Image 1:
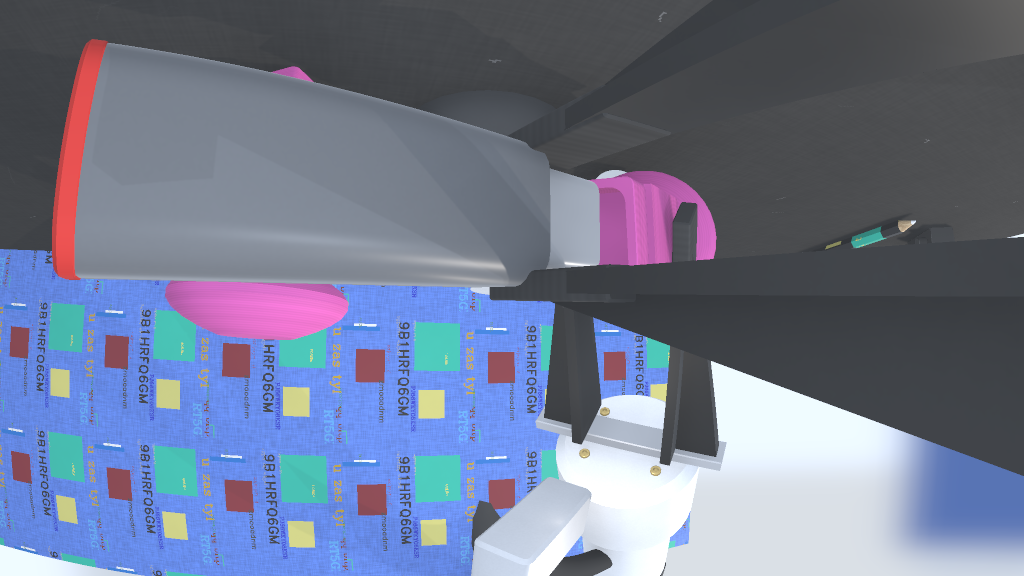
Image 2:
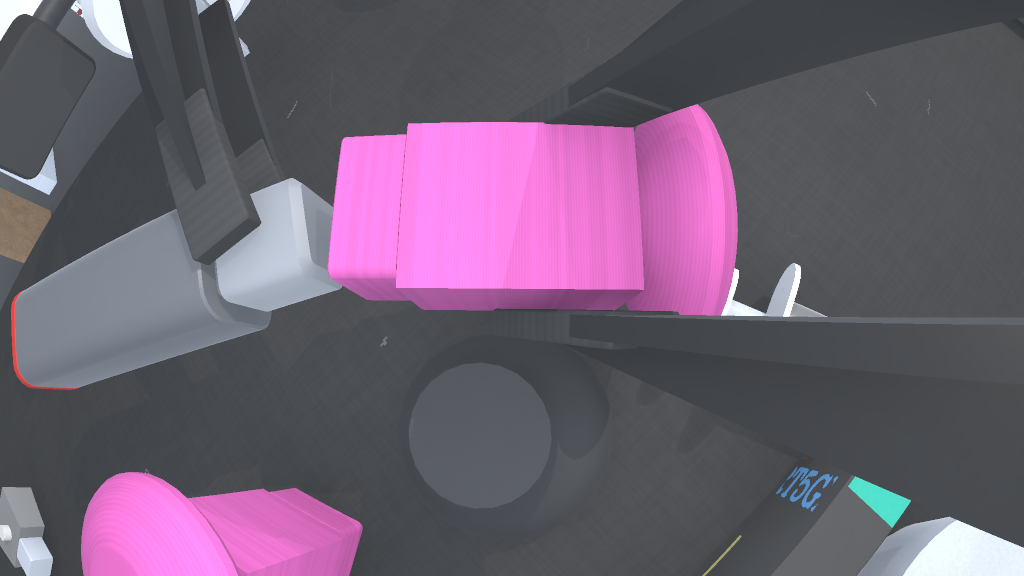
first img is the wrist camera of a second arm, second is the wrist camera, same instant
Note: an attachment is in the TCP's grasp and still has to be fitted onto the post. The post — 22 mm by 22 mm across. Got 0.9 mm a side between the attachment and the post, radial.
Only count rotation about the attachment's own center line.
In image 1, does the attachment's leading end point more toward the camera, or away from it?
Toward

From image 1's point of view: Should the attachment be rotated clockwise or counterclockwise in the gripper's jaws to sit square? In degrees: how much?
Clockwise, 9 deg
